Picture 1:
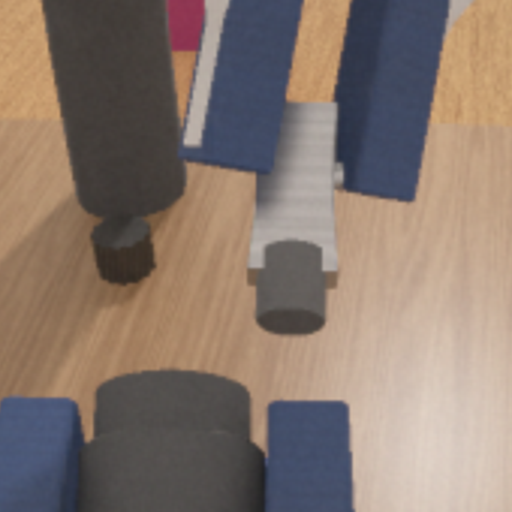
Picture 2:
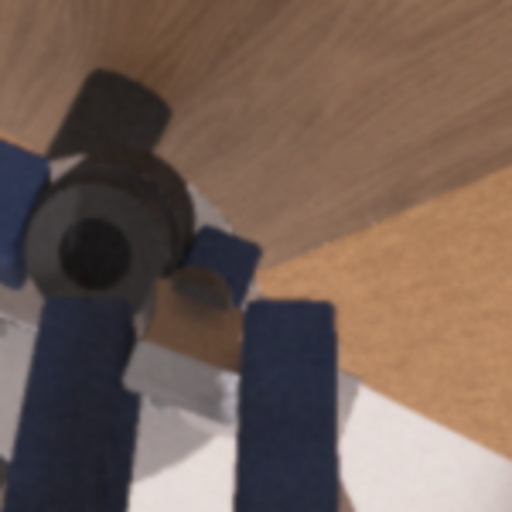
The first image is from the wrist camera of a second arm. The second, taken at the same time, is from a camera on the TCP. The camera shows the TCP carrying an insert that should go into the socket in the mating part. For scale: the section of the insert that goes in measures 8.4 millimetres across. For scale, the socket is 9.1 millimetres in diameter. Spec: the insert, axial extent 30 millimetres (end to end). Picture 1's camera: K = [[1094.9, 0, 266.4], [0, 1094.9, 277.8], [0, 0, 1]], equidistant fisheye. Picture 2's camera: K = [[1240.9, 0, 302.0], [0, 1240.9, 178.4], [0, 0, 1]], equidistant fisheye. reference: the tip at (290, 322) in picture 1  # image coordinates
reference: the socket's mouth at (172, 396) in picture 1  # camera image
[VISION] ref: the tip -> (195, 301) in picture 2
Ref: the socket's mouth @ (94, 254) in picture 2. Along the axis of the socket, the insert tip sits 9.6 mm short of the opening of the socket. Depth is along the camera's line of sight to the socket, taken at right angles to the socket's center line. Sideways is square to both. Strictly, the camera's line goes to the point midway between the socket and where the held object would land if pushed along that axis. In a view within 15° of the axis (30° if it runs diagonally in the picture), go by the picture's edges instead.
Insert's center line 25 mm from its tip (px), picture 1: (296, 143)
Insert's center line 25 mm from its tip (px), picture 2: (187, 367)
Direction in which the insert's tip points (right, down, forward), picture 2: [-0.05, -0.16, 0.99]
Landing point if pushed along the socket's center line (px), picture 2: (202, 281)
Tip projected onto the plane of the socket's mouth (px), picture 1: (292, 400)
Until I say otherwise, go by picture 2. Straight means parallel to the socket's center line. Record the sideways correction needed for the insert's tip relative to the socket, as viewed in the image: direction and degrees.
Right, 3.1°
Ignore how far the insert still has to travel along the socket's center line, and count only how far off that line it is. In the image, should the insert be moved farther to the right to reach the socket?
No
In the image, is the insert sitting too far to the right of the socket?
Yes
